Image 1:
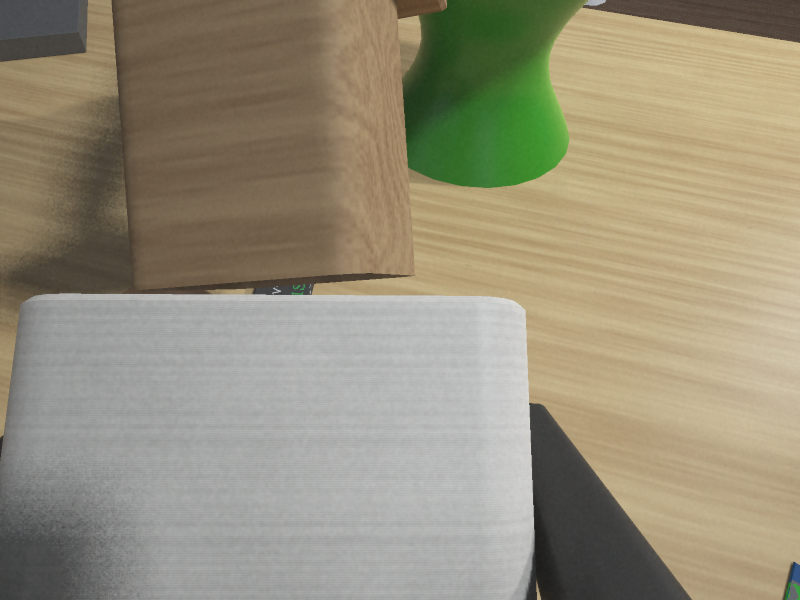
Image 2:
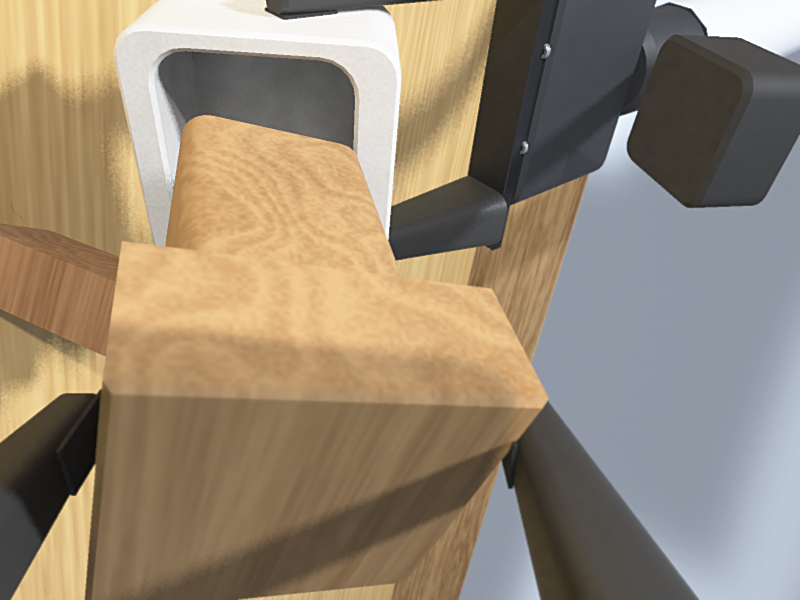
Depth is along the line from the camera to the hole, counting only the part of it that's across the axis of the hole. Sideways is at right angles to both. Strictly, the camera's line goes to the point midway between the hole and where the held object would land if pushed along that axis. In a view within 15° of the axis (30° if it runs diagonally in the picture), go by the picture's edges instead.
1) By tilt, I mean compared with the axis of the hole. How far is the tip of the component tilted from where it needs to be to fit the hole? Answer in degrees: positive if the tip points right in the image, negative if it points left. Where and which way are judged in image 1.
+6°

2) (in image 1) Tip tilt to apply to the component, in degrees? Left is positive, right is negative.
+6°

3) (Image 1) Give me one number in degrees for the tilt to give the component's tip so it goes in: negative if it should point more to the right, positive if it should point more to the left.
+6°

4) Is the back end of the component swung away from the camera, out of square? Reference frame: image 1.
No

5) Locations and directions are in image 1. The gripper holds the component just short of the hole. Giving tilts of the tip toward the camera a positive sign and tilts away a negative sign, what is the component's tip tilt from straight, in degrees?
-11°

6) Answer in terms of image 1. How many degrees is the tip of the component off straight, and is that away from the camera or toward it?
11°, away from the camera

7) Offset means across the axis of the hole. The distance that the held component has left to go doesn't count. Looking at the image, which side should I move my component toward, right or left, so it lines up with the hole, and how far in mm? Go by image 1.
Right, 9.4 mm

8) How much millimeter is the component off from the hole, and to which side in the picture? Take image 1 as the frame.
9.4 mm to the left

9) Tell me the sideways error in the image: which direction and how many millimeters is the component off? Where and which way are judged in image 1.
Left, 9.4 mm
